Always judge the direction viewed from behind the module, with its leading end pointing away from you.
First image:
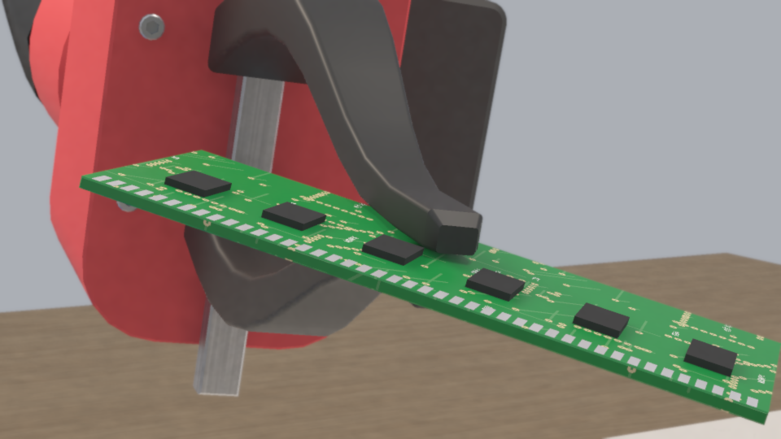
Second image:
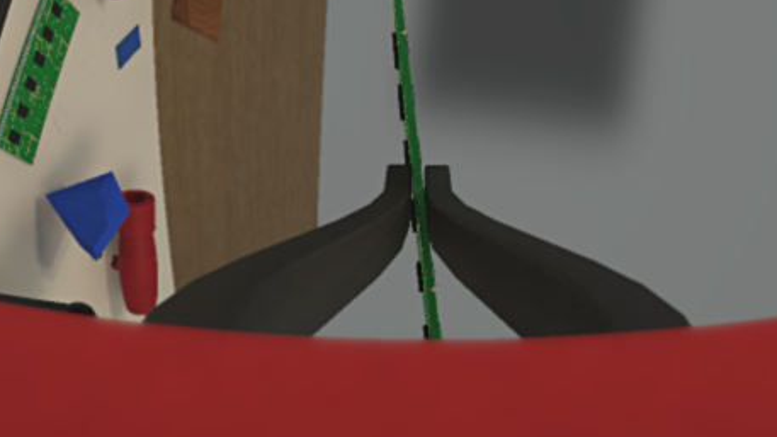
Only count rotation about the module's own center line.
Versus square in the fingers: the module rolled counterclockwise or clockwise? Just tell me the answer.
Counterclockwise

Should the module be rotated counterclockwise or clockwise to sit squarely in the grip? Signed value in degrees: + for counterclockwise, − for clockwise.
-7
